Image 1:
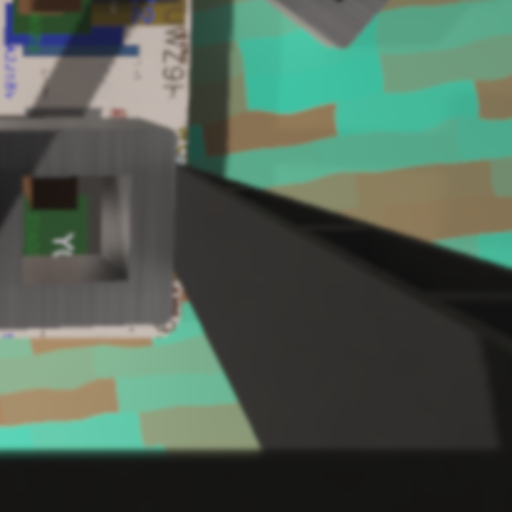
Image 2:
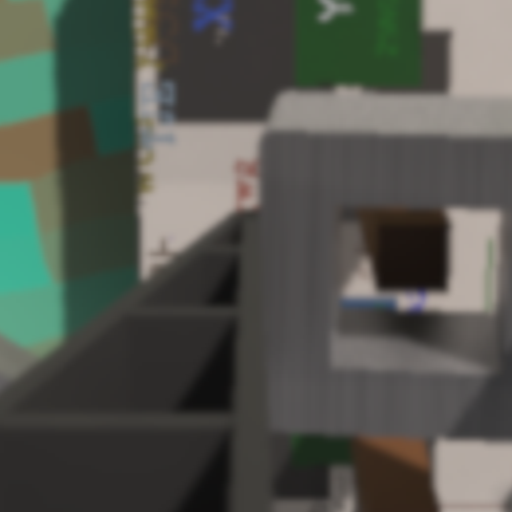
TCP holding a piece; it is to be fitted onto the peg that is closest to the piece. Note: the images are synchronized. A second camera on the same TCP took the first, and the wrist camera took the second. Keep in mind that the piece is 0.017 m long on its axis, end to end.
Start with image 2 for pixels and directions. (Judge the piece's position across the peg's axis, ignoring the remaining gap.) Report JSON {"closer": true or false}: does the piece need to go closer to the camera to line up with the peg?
{"closer": false}

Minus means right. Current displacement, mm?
-1 mm

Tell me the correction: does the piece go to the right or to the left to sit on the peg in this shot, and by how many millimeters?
To the left, 1 millimeter

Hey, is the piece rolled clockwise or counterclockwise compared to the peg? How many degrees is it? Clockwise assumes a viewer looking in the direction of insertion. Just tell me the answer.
0 degrees
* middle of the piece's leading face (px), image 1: [54, 208]
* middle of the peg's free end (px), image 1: [55, 187]
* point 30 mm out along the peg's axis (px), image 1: [75, 225]
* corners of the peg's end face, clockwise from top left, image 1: [32, 164], [78, 164], [77, 210], [31, 210]
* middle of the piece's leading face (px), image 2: [419, 236]
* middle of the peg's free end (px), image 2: [413, 259]
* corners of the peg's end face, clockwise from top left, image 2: [377, 223], [452, 223], [449, 293], [376, 293]
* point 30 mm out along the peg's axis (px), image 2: [449, 366]
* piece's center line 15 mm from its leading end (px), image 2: [419, 284]
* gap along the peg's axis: 0.002 m
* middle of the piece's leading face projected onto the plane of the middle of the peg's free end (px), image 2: [417, 230]
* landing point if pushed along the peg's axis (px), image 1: [53, 205]

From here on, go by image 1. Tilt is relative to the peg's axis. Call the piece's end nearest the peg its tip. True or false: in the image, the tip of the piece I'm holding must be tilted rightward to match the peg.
True

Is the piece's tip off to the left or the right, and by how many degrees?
The left, 6°
